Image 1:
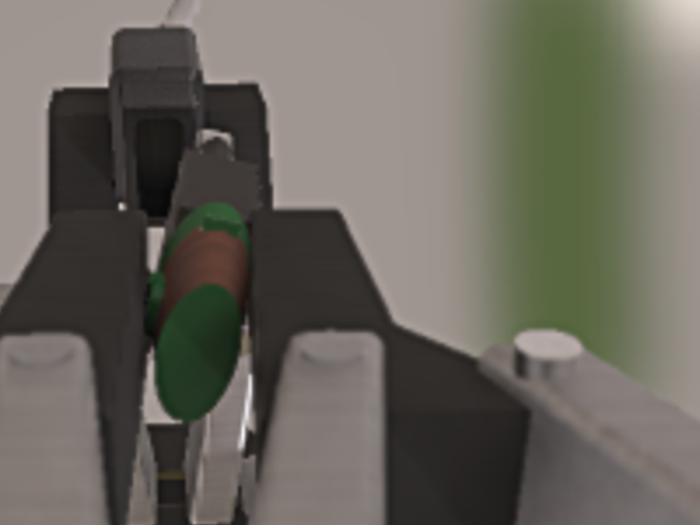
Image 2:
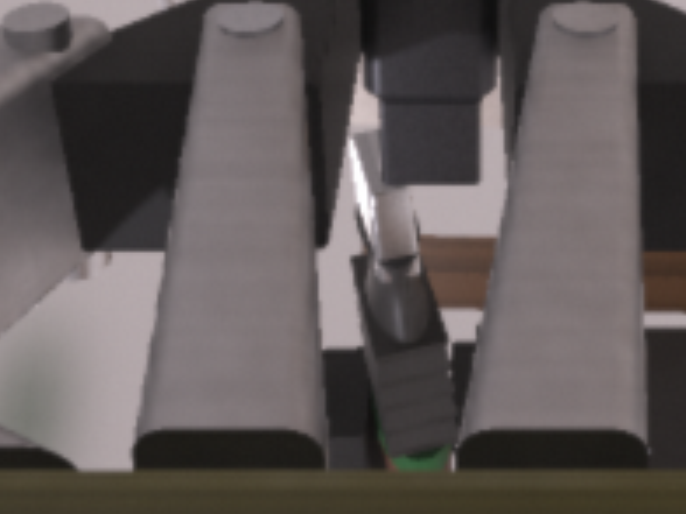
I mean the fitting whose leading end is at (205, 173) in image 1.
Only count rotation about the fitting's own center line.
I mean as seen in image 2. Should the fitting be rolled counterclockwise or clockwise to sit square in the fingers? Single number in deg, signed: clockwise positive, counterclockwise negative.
14.2
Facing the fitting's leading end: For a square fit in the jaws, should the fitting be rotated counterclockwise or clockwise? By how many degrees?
Clockwise, 14.2°
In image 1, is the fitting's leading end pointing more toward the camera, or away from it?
Away
